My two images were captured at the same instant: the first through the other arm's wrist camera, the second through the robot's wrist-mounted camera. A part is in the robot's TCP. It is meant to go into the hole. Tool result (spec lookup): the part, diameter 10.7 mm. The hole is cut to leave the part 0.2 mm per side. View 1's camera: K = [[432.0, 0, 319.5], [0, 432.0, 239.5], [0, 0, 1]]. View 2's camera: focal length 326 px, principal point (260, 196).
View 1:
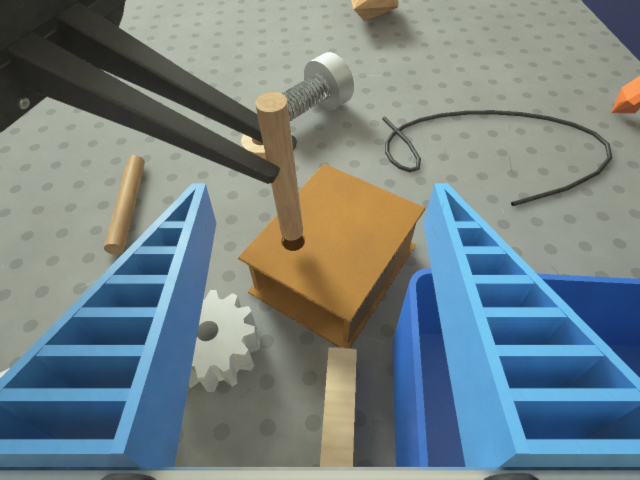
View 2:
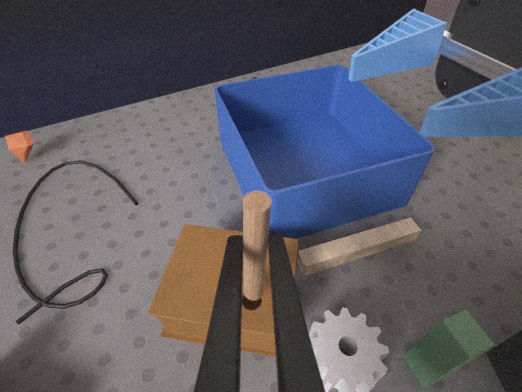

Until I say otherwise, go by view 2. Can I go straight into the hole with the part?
Not yet. Swing the part's top 2 deg to the left, pivoting on its bottom. Shift the part 1.1 mm to the left. Then guide it straight in.

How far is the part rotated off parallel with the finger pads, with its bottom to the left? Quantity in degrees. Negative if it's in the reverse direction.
2
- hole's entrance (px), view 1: (293, 241)
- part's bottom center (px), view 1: (292, 231)
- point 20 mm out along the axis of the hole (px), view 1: (290, 215)
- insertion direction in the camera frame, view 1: [0.02, 0.60, 0.80]
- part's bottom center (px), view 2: (253, 291)
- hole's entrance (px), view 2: (251, 299)
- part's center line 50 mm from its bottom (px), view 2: (255, 238)
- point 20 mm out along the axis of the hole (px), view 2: (251, 282)
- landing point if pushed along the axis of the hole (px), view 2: (253, 299)
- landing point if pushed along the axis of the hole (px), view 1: (293, 243)

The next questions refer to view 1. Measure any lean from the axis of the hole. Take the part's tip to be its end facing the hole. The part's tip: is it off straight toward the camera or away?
Away, by 2°.
